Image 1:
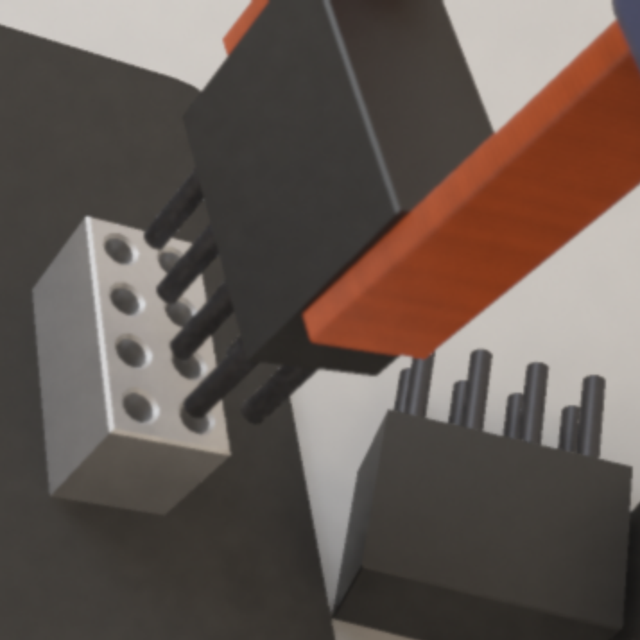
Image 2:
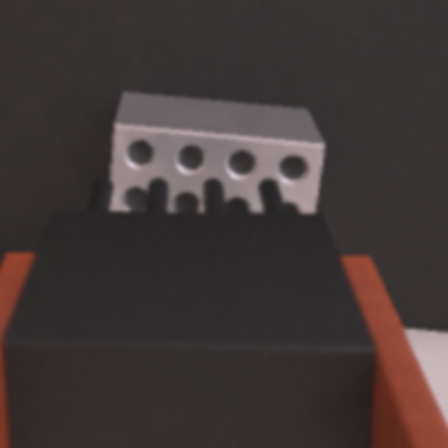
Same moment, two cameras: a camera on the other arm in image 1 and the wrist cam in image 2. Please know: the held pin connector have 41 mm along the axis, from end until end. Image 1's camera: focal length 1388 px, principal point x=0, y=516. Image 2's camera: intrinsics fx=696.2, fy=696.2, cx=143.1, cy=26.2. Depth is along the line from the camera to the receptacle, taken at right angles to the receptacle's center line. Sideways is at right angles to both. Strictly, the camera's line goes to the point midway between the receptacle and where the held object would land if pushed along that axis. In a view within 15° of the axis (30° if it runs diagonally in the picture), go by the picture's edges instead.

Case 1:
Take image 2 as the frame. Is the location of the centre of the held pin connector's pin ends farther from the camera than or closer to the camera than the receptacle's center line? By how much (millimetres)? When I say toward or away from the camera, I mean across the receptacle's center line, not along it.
farther, 0.4 mm
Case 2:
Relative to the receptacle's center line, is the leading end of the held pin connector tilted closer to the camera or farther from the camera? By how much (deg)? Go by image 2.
0°
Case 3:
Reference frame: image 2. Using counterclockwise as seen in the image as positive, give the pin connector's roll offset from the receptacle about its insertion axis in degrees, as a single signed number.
6
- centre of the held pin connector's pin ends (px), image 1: x=202, y=324
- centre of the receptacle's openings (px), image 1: x=157, y=331
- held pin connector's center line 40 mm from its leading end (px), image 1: x=415, y=95
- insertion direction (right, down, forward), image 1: [-0.40, 0.45, 0.80]
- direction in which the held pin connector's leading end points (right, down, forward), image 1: [-0.40, 0.45, 0.80]
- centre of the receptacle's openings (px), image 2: x=213, y=185
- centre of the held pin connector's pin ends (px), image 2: x=185, y=212
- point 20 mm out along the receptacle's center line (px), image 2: x=219, y=252
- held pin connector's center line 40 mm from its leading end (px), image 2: x=186, y=421
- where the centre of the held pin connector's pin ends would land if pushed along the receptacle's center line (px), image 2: x=185, y=188
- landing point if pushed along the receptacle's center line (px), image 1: x=168, y=360
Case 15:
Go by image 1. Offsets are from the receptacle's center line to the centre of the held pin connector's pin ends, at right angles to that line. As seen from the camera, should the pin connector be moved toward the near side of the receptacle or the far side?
far
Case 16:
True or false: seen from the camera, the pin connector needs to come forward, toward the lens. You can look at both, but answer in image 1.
False
